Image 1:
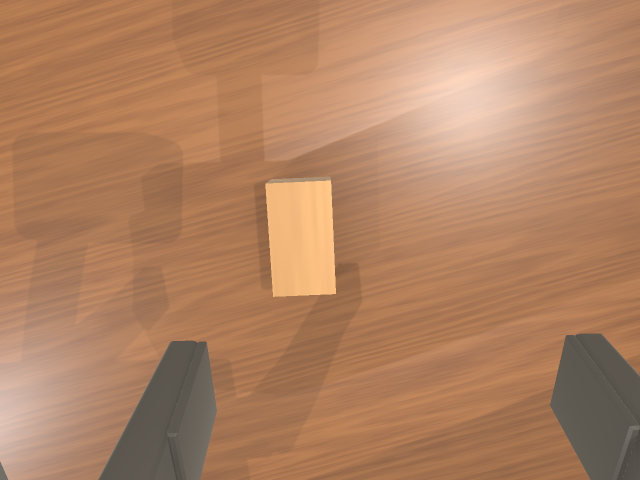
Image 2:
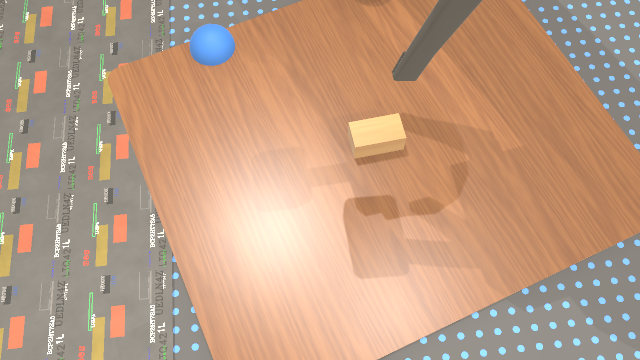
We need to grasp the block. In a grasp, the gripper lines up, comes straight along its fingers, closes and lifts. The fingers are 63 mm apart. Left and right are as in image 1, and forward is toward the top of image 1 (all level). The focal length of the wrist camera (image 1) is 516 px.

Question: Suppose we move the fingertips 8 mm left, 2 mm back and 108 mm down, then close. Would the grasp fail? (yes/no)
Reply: no

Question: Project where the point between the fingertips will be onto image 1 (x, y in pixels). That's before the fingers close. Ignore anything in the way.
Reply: (331, 254)

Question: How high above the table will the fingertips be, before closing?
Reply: 6 mm
